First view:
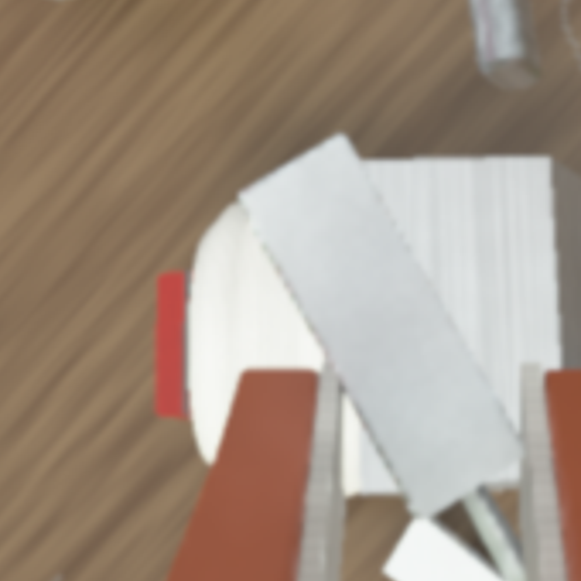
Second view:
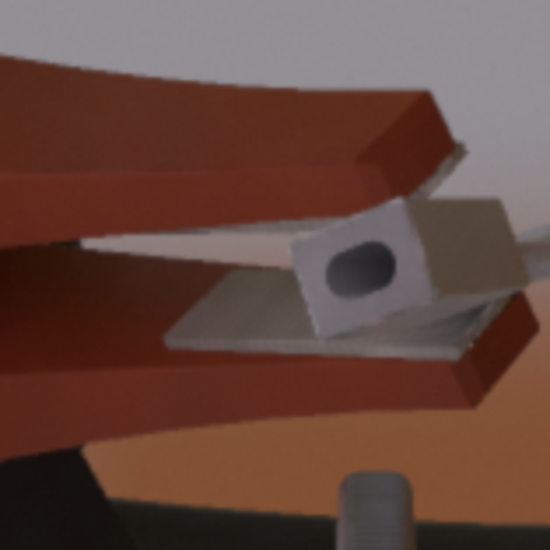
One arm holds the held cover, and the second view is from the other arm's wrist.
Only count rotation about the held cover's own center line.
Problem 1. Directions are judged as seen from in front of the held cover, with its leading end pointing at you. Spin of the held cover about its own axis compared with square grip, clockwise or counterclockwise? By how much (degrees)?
counterclockwise, 5°
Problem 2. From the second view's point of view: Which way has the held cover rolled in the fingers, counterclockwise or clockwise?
counterclockwise
